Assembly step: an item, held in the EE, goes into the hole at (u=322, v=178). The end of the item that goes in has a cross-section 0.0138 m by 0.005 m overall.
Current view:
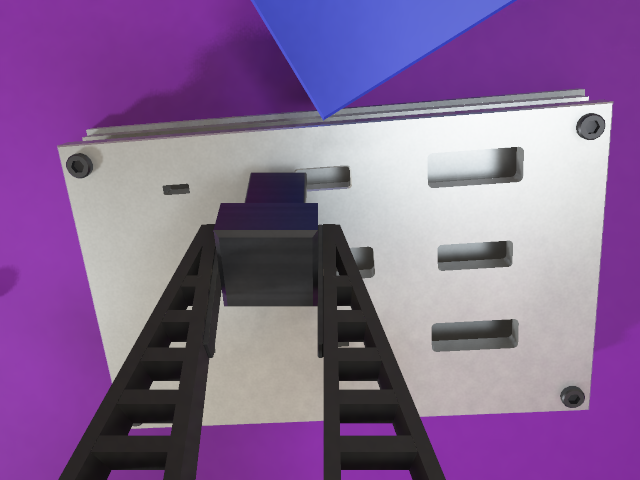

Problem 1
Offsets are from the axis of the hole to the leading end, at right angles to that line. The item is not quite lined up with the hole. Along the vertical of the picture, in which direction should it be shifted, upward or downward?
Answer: Downward
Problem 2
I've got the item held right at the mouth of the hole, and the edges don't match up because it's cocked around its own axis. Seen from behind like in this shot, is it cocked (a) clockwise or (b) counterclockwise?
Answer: a
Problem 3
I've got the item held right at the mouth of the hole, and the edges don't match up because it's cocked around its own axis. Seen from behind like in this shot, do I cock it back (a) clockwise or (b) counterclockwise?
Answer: b
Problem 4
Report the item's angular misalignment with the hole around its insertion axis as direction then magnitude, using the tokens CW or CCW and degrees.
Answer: CW 5
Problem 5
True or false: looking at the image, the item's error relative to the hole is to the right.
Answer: False
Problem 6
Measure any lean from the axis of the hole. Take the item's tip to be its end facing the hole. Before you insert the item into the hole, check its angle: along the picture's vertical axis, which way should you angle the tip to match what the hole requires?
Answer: Down
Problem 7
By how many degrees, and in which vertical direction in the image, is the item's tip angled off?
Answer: 18° up
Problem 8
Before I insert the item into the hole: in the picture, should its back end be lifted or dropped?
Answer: Lifted
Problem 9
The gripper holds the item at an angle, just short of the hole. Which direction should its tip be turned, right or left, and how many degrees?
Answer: Right, 3 degrees
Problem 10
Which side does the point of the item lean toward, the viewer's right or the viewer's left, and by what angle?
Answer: The viewer's left, 3°
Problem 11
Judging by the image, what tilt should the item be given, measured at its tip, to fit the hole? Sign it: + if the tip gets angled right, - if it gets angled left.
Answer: 3°
